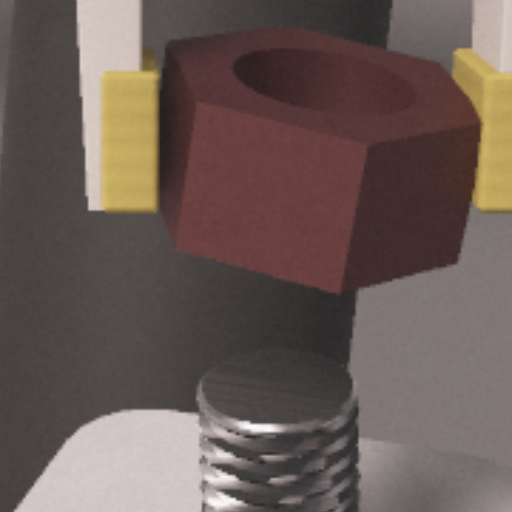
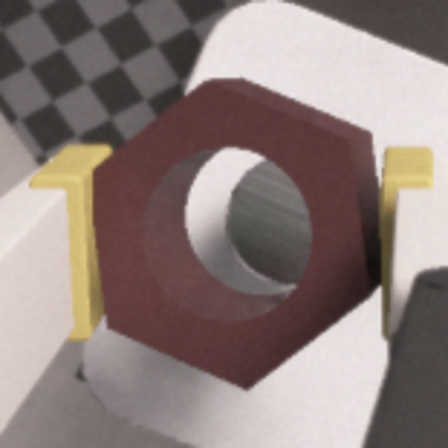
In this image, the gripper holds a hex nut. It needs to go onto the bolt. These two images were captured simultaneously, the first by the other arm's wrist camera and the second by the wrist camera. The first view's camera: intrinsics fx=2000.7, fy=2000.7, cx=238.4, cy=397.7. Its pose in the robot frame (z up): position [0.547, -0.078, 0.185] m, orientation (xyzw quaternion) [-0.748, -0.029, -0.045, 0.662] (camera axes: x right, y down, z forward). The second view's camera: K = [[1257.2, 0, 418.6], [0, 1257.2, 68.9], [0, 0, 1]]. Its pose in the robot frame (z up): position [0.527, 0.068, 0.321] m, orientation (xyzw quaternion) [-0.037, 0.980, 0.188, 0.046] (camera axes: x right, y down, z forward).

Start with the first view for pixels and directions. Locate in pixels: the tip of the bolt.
(277, 385)
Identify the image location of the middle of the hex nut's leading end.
(299, 223)
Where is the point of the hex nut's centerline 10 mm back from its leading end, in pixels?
(314, 140)
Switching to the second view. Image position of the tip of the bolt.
(290, 221)
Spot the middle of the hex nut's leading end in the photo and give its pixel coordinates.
(261, 217)
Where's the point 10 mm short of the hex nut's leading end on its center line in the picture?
(241, 227)
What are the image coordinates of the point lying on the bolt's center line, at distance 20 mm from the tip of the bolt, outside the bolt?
(284, 233)
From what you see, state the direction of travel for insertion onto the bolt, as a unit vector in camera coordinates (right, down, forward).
[-0.06, 0.04, 1.00]
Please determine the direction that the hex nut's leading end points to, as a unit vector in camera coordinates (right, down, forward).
[0.12, -0.01, 0.99]
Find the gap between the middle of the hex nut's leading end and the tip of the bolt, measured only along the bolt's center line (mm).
22.4
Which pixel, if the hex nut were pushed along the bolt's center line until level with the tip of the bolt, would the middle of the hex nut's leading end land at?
(271, 205)
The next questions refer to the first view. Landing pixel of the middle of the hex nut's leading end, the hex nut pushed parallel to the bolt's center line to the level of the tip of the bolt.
(302, 393)
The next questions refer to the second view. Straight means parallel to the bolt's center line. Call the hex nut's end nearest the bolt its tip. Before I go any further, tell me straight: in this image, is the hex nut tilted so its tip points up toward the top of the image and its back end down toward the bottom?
Yes
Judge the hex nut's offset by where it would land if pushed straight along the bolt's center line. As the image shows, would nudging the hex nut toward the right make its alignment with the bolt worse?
No
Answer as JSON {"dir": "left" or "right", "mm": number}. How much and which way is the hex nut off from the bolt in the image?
{"dir": "left", "mm": 2.8}
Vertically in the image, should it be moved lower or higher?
Lower
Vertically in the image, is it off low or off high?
High
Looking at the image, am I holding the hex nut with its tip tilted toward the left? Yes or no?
No
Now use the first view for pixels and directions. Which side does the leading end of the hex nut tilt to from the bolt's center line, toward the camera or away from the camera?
toward
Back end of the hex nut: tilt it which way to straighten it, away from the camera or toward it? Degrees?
Toward the camera, 3°
